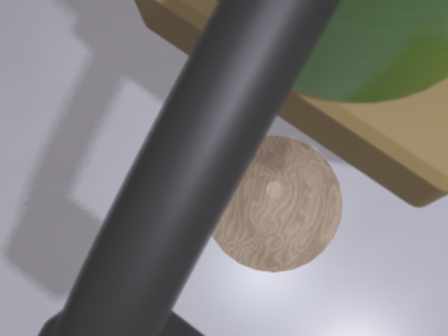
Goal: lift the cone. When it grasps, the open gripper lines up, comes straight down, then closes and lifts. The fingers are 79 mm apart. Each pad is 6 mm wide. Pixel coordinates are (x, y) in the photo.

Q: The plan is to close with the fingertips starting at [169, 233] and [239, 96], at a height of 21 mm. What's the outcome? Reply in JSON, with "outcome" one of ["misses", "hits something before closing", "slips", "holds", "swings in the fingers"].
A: {"outcome": "misses"}
